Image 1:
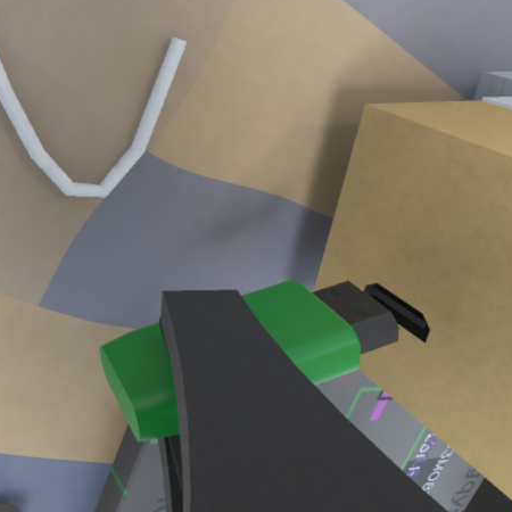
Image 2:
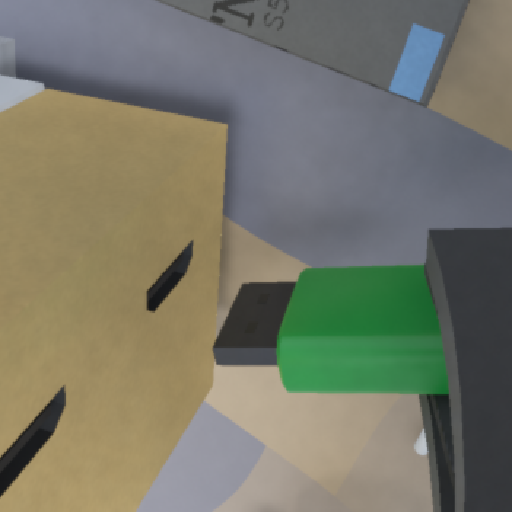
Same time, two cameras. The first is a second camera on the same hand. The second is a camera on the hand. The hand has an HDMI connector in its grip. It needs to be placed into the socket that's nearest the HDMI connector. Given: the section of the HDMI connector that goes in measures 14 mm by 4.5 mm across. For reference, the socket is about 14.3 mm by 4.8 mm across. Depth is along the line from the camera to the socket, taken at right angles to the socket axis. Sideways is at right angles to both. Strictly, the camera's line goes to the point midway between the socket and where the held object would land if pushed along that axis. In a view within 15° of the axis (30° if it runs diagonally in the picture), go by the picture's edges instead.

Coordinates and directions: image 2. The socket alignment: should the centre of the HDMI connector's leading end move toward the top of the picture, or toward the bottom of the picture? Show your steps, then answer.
Tip at (230, 327), socket at (170, 278)
Gap along the axis ≈ 10.0 mm
Pushed straight in, it lands at (163, 309)
Its miss has a component of 32.0 px toward the bottom of the picture
Scale that way ≈ 7.57 px/mm
Offset = 32.0 / 7.57 = 4.2 mm
=> up

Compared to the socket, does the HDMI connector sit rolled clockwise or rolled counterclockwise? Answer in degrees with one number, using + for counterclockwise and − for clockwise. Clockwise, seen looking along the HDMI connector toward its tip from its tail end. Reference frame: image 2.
3

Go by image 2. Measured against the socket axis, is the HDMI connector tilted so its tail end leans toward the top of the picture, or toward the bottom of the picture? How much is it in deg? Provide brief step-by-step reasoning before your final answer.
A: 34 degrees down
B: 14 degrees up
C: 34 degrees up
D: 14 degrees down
Tip at (230, 327)
20 mm back along its center line: (377, 325)
If it were straight, that would be at (375, 366)
The difference has a component of 39.8 px toward the top of the picture
At about 8.14 px/mm, that's 39.8 / 8.14 = 4.9 mm
Its tail end leans asin(4.9 / 20) = 14° that way, so its tip points toward the bottom of the picture
=> B
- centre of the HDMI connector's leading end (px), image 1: (369, 305)
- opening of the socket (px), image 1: (395, 308)
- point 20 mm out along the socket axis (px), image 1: (309, 325)
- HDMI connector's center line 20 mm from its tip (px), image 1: (264, 341)
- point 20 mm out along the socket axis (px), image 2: (308, 313)
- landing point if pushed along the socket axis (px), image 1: (411, 297)

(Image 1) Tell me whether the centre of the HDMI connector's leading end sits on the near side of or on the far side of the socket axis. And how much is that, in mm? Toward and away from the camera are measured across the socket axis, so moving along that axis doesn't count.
4.1 mm to the near side
